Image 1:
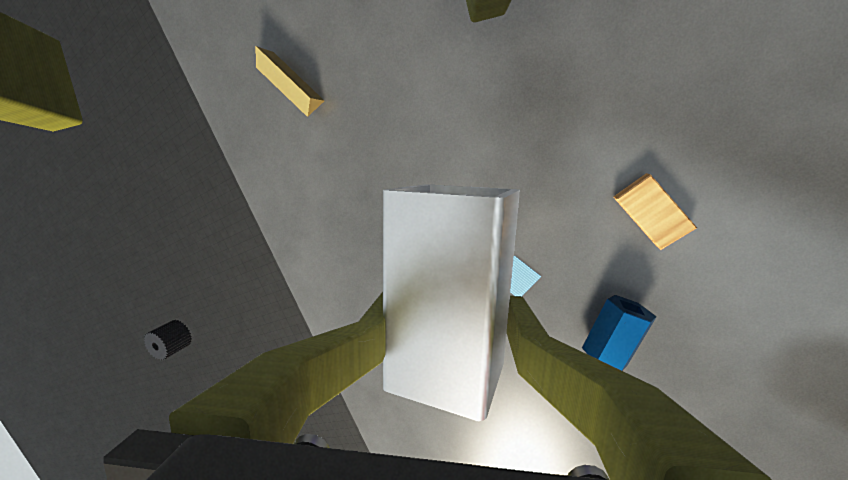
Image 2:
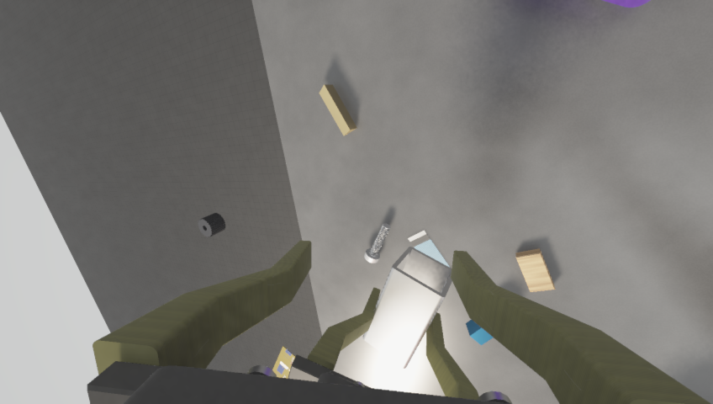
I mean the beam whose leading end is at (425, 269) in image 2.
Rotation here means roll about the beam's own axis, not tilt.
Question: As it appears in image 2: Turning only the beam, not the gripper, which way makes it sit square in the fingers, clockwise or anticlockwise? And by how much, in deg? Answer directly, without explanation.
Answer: 17° anticlockwise
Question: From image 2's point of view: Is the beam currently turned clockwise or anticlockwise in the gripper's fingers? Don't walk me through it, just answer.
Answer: Clockwise
